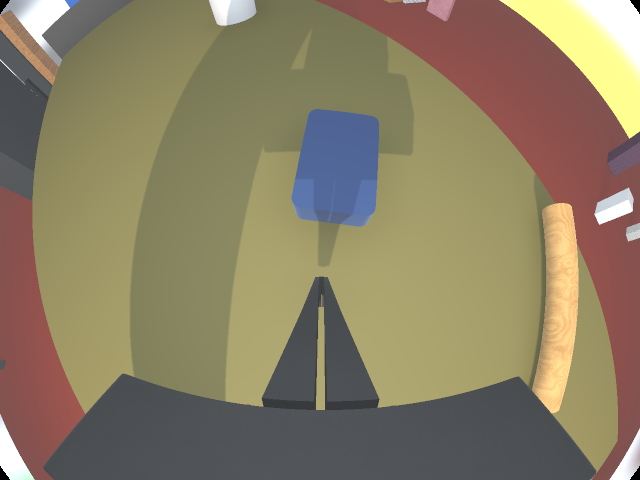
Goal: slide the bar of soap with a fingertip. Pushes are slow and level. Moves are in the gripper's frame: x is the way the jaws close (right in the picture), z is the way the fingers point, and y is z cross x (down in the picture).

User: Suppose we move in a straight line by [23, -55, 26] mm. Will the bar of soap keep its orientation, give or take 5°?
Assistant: No.

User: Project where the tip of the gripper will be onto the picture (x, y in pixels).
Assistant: [353, 199]

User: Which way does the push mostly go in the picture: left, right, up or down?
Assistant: up

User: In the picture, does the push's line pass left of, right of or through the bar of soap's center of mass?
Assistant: Right of it
